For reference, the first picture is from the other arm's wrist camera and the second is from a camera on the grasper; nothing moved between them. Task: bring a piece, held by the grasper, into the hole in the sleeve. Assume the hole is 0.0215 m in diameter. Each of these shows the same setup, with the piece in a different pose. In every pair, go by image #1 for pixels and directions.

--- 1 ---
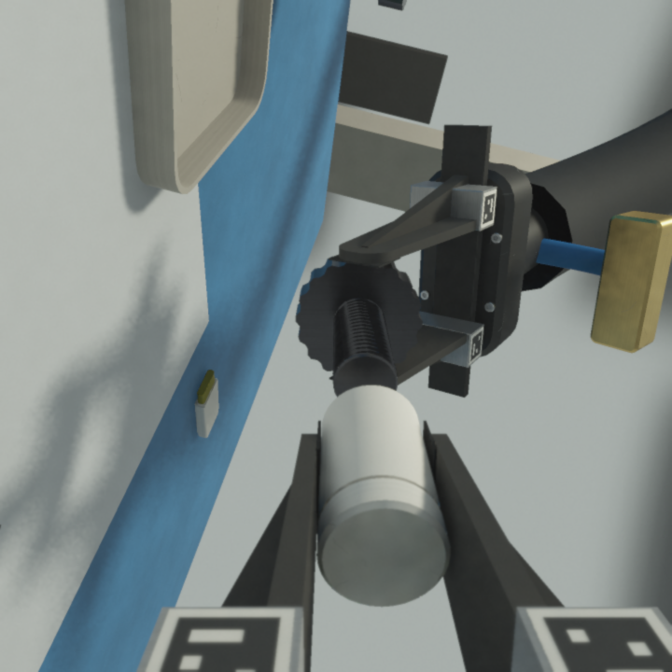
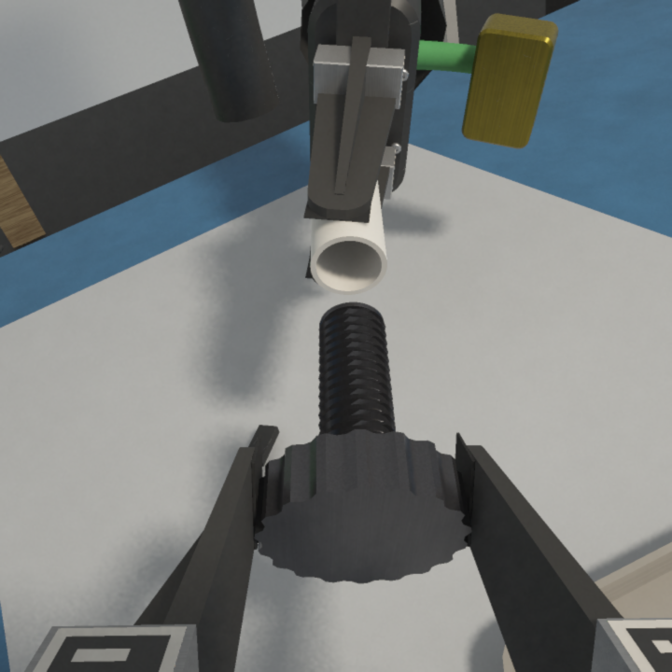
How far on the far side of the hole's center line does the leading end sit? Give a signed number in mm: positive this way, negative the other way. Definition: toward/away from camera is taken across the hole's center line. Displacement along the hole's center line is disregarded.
0
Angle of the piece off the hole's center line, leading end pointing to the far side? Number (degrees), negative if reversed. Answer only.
0.0
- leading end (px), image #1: [365, 384]
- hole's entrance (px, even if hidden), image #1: [370, 429]
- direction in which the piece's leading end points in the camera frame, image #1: [0.00, 0.37, -0.93]

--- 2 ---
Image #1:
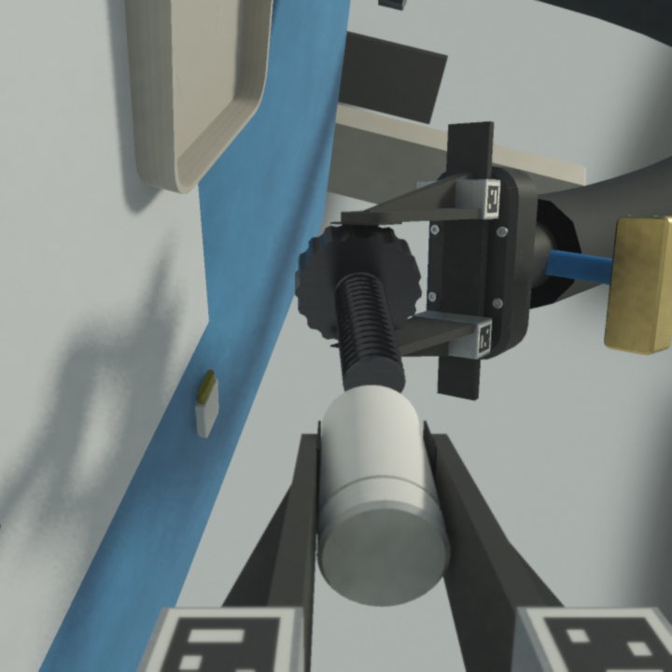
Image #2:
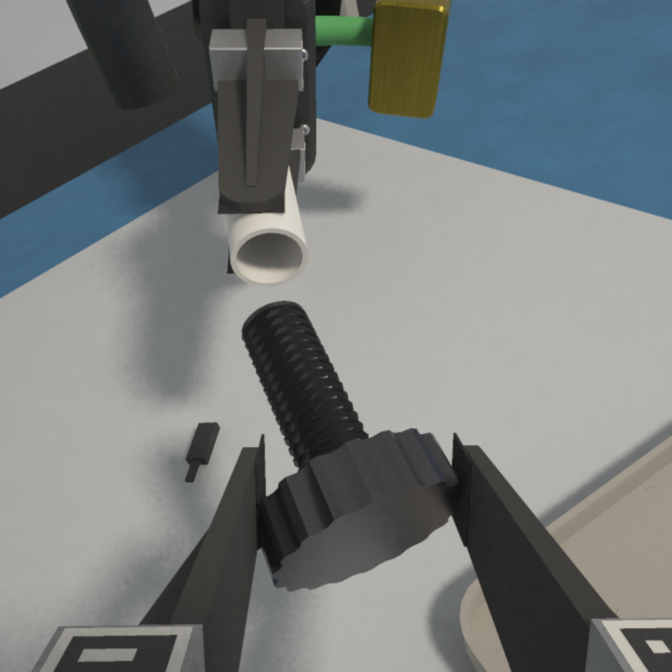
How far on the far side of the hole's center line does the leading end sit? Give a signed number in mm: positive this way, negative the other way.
2
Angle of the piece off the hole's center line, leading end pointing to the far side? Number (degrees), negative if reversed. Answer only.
13.3
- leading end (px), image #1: [374, 384]
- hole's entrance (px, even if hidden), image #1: [370, 429]
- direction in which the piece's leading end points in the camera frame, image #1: [0.06, 0.57, -0.82]

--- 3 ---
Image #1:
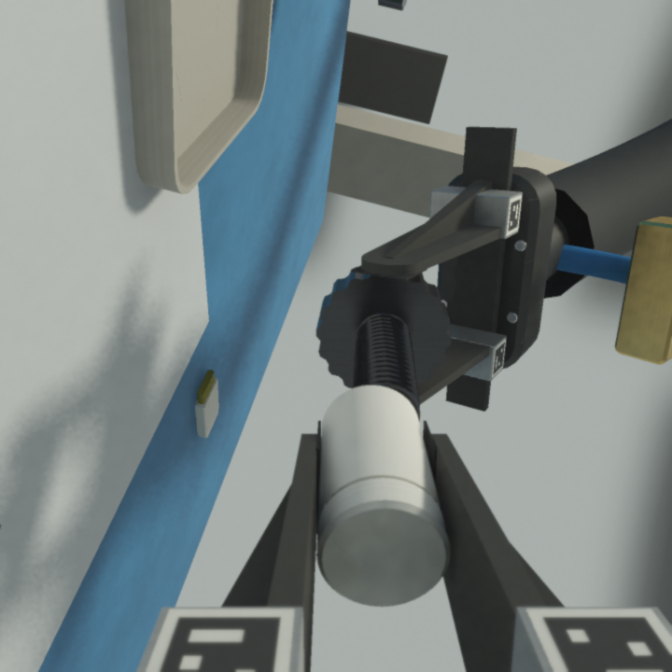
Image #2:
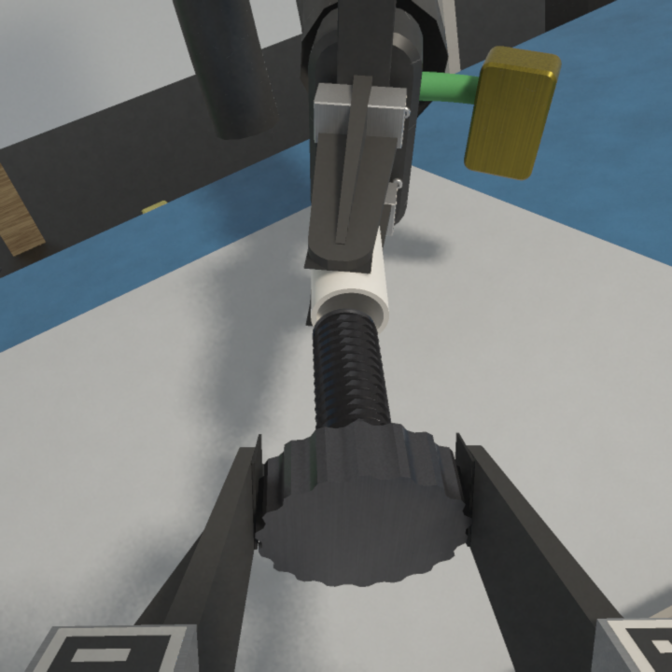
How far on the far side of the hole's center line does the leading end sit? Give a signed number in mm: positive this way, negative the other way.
3
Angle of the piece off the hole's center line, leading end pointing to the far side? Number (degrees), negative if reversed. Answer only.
1.5
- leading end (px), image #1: [385, 416]
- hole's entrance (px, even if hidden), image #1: [370, 429]
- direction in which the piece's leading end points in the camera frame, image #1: [-0.06, 0.40, -0.91]
